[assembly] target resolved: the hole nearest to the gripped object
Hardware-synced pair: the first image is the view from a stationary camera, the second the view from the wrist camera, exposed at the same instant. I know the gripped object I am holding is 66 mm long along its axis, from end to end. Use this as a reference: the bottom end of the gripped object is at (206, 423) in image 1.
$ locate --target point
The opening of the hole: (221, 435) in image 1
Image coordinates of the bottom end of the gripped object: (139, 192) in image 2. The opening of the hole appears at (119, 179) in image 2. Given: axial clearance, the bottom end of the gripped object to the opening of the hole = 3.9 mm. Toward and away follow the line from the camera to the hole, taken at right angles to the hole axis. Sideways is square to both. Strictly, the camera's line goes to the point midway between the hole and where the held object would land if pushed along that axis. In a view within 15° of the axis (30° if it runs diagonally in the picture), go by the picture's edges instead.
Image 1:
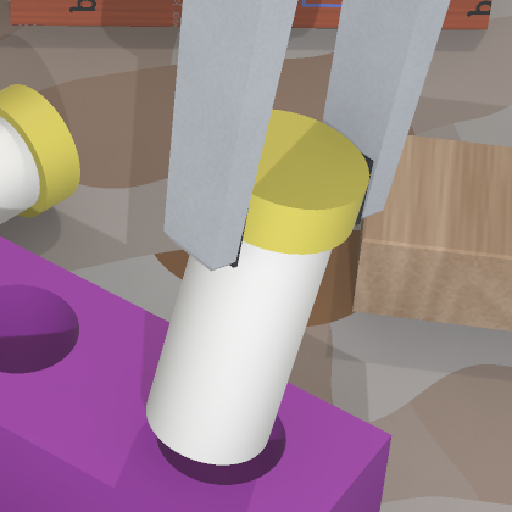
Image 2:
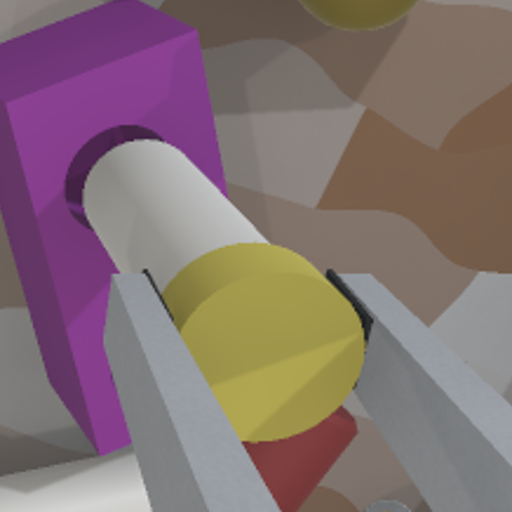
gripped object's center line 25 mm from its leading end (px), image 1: (236, 328)
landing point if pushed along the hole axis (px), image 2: (130, 185)
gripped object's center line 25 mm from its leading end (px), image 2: (178, 243)
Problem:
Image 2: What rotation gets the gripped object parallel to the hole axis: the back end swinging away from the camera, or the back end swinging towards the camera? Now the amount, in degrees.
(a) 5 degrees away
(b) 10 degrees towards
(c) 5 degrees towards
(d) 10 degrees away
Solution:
d
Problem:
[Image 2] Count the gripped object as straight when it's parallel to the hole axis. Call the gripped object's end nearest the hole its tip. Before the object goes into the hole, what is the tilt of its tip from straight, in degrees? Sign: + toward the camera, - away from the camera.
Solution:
-10°
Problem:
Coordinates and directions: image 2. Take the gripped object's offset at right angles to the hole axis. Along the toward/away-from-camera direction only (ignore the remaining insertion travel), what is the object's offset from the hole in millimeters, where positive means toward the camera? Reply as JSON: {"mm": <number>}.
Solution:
{"mm": -3}
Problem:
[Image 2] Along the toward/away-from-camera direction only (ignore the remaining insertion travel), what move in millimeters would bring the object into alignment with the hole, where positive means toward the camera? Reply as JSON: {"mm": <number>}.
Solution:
{"mm": 3}
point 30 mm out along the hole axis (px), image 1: (230, 328)
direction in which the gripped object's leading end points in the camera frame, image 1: [-0.18, 0.79, 0.58]
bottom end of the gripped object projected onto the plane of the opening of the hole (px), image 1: (205, 437)
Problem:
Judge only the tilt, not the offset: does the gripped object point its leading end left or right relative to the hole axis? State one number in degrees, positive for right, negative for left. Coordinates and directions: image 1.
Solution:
-9
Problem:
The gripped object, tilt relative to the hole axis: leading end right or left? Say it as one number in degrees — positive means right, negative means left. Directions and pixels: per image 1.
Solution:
-9
